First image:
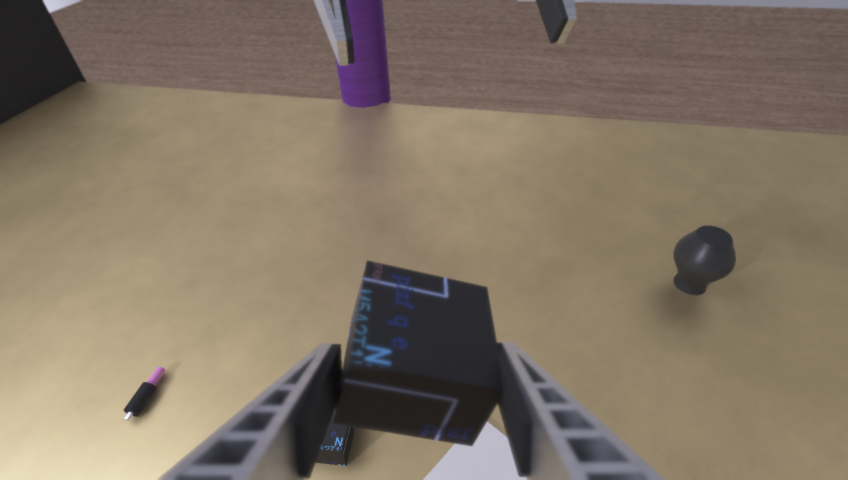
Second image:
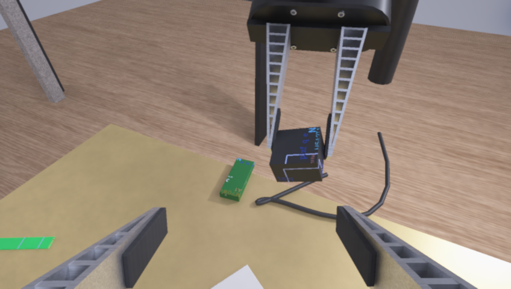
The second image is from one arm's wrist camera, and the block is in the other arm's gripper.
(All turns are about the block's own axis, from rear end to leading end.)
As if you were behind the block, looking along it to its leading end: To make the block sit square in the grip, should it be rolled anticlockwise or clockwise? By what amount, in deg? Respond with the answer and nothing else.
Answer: Anticlockwise, 16°
